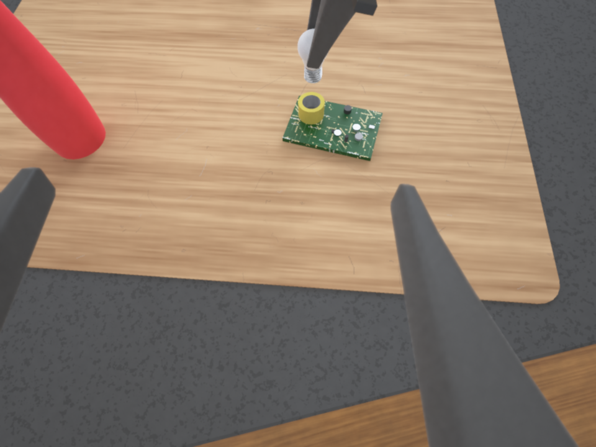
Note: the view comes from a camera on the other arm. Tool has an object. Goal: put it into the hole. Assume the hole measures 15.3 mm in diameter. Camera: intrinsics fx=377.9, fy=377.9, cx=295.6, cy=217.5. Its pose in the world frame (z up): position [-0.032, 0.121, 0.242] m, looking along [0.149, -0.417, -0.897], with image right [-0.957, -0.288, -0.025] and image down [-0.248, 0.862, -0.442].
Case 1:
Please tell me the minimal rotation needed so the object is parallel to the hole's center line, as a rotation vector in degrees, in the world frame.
[-1, 0, 0]
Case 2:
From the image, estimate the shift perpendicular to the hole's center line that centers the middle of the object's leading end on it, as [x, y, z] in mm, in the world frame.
[-1.0, 7.4, 0.0]
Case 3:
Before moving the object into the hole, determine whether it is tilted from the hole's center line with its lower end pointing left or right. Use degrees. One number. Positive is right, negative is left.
0
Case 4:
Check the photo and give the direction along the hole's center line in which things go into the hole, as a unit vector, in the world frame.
[0.00, 0.00, -1.00]
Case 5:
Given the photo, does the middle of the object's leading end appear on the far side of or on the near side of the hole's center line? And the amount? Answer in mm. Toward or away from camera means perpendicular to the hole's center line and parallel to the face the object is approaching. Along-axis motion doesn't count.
Far side, 7 mm
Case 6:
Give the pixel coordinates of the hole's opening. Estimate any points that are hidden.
[311, 101]
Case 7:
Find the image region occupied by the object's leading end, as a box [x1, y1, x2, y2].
[304, 71, 321, 83]
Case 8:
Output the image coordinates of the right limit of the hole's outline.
[320, 102]
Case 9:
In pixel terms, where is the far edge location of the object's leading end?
[313, 71]
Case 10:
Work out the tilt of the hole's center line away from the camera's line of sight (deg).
43°
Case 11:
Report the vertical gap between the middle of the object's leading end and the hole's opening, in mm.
19 mm
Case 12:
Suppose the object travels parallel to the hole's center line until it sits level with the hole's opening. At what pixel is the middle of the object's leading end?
[312, 95]
